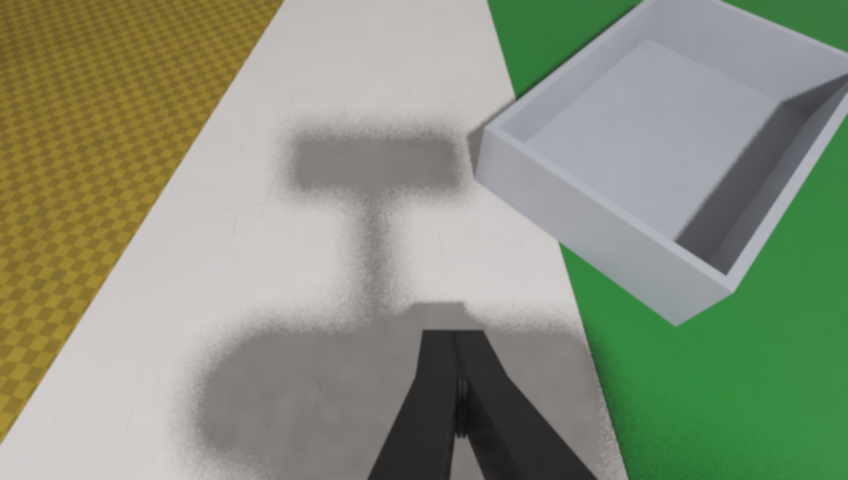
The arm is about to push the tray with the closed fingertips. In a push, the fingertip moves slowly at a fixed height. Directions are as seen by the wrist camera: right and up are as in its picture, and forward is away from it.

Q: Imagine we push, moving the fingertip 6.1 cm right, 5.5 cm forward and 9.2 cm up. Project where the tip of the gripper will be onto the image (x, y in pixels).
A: [577, 116]

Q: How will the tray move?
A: It slides, and turns clockwise by about 15° (seen from above).

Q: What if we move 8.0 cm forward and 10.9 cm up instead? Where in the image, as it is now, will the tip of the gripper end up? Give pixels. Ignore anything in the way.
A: [441, 99]

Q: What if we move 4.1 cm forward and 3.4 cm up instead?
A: [445, 244]
